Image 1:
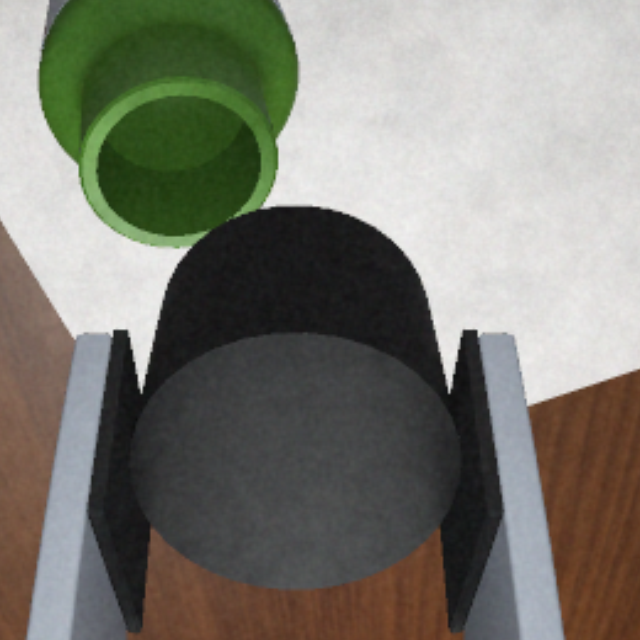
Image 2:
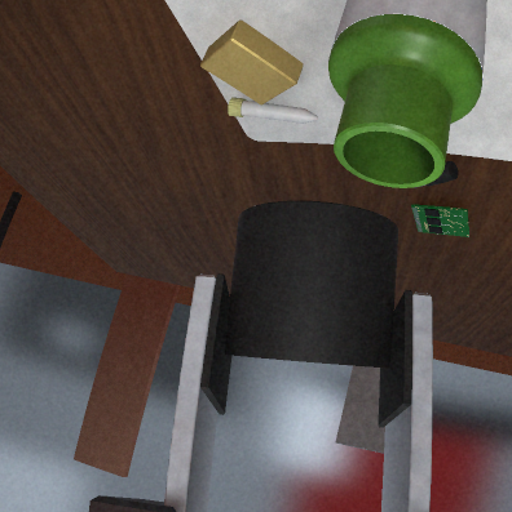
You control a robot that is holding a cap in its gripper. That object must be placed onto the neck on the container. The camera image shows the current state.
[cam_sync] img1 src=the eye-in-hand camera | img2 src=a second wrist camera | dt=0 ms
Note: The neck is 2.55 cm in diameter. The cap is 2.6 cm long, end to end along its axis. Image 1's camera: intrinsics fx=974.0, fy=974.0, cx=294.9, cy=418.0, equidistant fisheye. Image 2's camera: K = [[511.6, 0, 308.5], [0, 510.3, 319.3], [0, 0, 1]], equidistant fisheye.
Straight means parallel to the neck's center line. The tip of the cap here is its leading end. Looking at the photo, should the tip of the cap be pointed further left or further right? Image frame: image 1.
It should be pointed further left.
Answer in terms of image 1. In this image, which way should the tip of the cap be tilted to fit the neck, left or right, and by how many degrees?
Left, 8 degrees
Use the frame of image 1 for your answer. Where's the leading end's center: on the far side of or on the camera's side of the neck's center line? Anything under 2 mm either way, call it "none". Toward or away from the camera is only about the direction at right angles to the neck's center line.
far side
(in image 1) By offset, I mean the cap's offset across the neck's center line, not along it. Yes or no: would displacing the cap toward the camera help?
Yes
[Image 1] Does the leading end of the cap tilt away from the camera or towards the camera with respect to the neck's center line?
away
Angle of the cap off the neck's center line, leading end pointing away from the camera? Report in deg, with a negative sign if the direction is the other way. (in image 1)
+10
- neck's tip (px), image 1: [179, 168]
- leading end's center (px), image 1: [295, 327]
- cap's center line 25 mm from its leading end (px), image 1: [295, 467]
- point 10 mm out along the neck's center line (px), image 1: [184, 211]
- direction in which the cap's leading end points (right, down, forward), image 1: [0.00, -0.60, 0.80]
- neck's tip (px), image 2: [388, 159]
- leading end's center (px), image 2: [318, 225]
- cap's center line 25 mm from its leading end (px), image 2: [307, 355]
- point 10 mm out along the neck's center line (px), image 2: [380, 196]
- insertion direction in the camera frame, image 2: [0.23, -0.94, 0.24]
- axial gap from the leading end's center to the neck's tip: 23.6 mm
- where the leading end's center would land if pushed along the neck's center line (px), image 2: [343, 127]
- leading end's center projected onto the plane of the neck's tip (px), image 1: [267, 212]
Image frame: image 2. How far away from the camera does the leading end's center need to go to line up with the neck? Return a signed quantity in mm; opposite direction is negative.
+8.1
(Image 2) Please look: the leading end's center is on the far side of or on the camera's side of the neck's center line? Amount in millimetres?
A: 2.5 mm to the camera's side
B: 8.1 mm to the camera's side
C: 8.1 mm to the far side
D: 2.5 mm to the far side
B
